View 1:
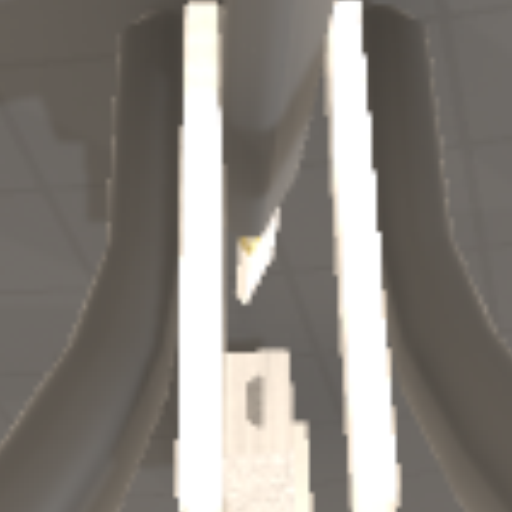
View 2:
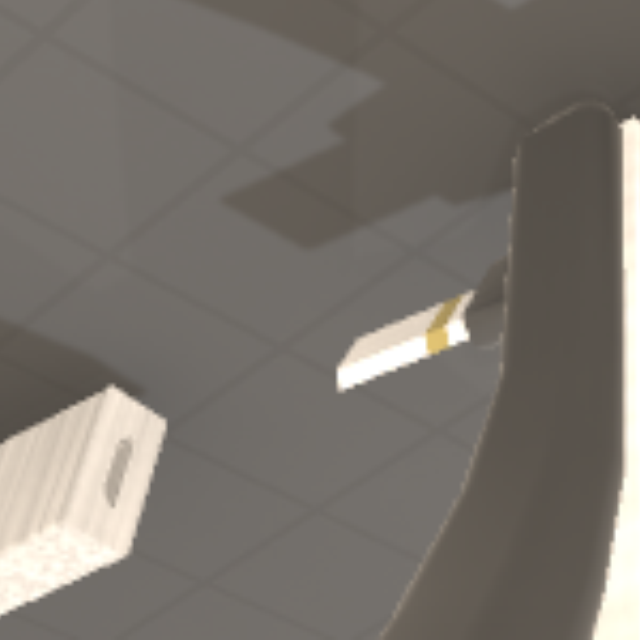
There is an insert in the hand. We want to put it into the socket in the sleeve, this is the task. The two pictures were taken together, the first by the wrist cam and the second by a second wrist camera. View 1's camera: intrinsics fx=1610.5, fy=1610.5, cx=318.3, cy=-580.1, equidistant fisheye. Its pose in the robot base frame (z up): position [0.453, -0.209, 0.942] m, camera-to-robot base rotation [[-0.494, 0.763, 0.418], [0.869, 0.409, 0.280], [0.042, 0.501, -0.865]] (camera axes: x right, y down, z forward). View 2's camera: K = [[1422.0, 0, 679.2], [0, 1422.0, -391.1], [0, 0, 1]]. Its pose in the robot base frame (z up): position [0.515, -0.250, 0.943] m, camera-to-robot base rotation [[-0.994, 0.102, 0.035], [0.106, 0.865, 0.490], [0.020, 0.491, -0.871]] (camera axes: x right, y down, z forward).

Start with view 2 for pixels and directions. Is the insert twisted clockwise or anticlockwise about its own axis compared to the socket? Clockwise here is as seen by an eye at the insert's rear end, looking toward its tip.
Clockwise
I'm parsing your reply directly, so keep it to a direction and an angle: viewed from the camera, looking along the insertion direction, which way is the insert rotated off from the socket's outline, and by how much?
clockwise 26°
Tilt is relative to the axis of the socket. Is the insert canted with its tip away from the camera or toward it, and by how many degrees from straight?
Tip toward the camera, 3°
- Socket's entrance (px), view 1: (255, 401)
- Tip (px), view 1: (252, 278)
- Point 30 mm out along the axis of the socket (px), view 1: (243, 227)
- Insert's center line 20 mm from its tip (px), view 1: (269, 129)
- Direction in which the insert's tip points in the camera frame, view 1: [-0.08, 0.86, 0.50]
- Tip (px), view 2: (351, 361)
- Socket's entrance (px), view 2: (118, 468)
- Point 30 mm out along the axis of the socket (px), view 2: (424, 316)
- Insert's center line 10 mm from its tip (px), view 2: (467, 313)
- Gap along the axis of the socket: 22.9 mm
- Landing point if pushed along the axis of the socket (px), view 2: (121, 474)
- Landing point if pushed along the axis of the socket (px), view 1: (260, 404)
